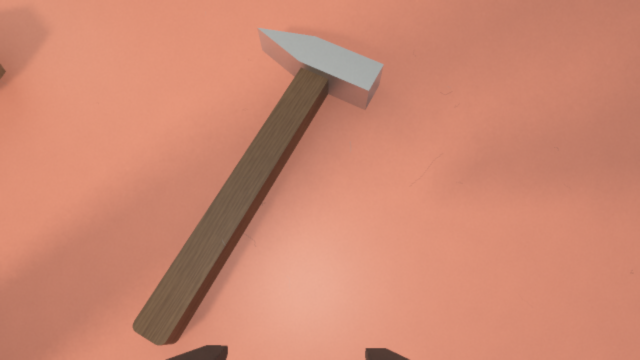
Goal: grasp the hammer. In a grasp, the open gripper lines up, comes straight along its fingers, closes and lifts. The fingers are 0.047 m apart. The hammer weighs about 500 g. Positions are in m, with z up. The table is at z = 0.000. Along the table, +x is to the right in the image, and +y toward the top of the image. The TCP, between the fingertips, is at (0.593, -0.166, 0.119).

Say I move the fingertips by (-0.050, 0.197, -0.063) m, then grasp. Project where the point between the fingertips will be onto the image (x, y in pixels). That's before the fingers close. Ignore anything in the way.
(236, 32)

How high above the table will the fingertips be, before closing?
0.055 m

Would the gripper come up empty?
Yes.
